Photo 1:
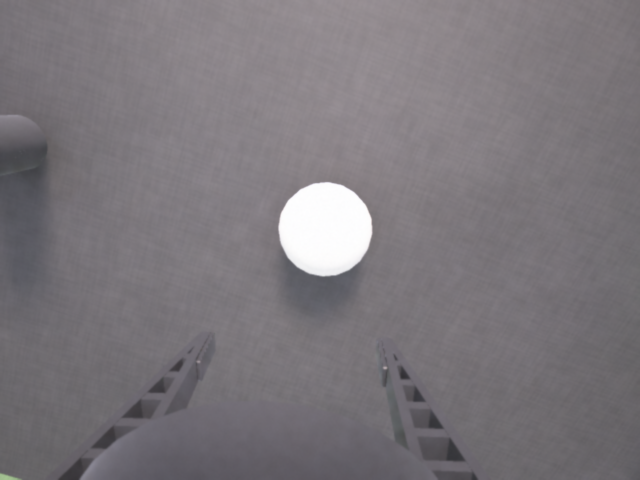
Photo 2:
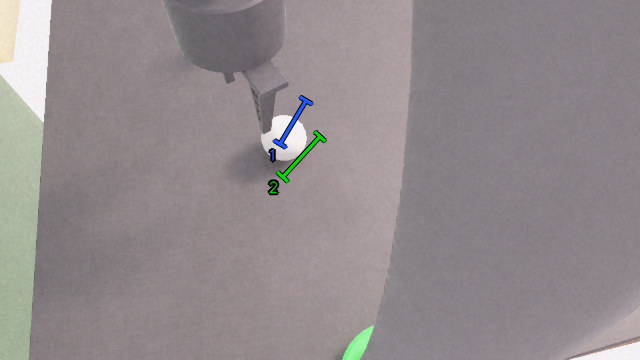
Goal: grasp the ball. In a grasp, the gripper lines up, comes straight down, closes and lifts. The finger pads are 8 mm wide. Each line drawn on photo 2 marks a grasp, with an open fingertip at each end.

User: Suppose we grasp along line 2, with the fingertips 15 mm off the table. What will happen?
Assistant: A finger catches its edge, and pushes it aside.
